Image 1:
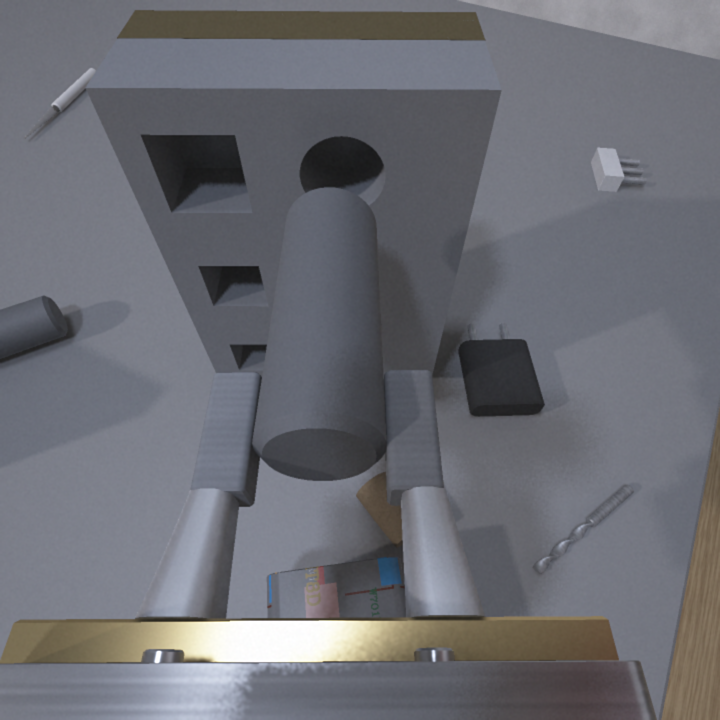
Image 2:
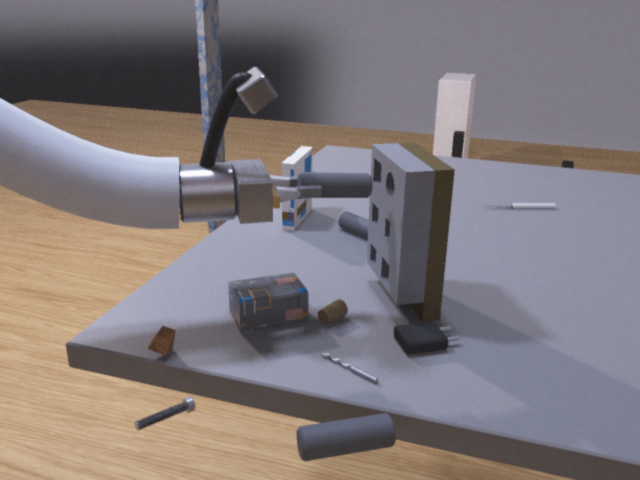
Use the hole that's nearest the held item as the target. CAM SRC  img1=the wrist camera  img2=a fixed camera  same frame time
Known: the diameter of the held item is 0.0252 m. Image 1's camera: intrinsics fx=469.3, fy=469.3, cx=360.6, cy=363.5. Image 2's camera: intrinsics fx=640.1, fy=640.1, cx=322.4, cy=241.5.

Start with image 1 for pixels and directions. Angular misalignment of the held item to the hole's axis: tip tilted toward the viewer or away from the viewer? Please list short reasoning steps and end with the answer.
If it were straight, the held item would be seen about 39° from end-on
It's seen about 35° from end-on
Its tail end leans 39 - 35 = 4° toward the viewer, so its tip points away from the viewer
Final answer: Away
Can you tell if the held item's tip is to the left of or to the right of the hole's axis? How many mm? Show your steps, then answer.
Tip at (331, 224), hole at (342, 177)
Gap along the axis ≈ 21.2 mm
Pushed straight in, it lands at (333, 178)
Its miss has a component of 8.8 px to the left
Scale that way ≈ 3.29 px/mm
Offset = 8.8 / 3.29 = 2.7 mm
Final answer: Left, 2.7 mm
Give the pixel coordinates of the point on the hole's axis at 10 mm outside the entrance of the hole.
(342, 198)
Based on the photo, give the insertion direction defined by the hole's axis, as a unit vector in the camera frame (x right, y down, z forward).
[0.00, -0.83, 0.56]
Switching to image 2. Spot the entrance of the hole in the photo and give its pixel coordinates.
(390, 185)
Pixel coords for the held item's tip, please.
(369, 185)
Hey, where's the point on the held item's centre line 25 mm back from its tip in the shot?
(345, 185)
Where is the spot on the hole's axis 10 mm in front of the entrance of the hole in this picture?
(380, 185)
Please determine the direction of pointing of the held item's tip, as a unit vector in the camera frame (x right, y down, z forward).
[0.97, -0.01, 0.24]
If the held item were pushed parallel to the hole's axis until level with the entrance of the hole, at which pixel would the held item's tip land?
(389, 184)
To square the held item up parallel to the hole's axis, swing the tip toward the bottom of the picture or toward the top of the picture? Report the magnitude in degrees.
Up, 4 degrees
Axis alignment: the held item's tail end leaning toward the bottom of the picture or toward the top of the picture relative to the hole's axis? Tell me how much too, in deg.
Up, 4 degrees
